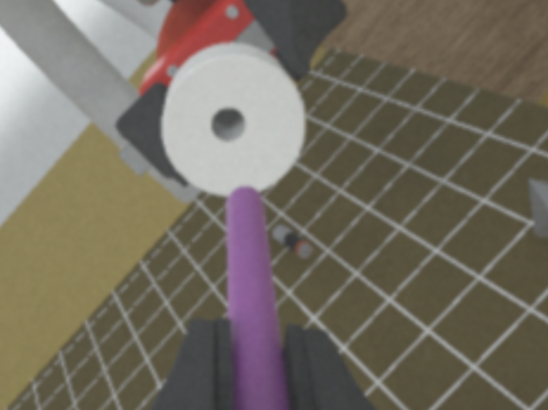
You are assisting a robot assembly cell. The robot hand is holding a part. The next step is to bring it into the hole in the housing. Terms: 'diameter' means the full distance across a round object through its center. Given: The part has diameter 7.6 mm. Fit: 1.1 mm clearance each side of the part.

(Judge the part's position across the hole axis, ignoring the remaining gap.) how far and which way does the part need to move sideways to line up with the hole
1.6 mm left
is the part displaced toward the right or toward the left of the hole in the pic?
toward the right
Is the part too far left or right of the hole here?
right
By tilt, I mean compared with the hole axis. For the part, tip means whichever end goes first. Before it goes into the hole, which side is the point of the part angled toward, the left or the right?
It's angled toward the right.
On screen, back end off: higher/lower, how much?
Lower, 1.8°
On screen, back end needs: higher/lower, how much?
Higher, 1.8°
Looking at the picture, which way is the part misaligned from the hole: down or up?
Down
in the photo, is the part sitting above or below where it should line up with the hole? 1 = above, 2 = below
2
